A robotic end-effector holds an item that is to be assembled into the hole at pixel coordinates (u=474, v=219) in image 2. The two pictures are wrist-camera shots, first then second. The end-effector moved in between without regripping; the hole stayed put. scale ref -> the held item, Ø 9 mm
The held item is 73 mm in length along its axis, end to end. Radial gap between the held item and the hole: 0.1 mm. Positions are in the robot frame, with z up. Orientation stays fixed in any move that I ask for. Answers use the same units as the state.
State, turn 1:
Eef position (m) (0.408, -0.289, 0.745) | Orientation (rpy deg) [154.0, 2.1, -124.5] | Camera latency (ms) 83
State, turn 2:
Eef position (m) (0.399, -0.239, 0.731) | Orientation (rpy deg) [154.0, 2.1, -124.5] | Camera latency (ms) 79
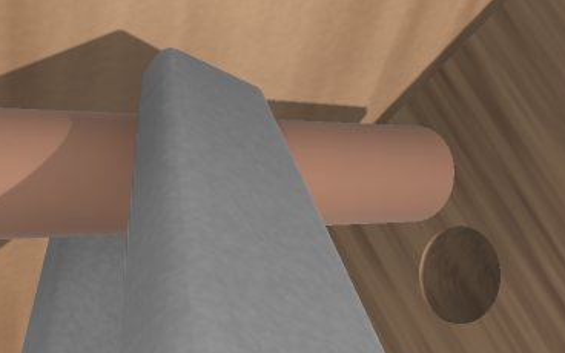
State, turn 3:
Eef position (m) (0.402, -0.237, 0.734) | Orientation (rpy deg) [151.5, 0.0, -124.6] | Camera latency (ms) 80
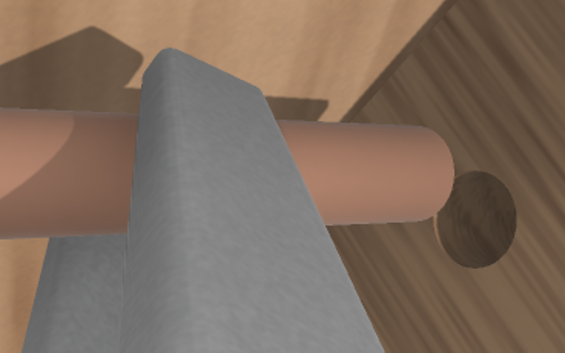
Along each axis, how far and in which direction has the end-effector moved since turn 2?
(0.003, 0.002, 0.003)

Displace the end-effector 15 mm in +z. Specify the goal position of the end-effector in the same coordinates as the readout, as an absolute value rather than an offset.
(0.402, -0.237, 0.749)
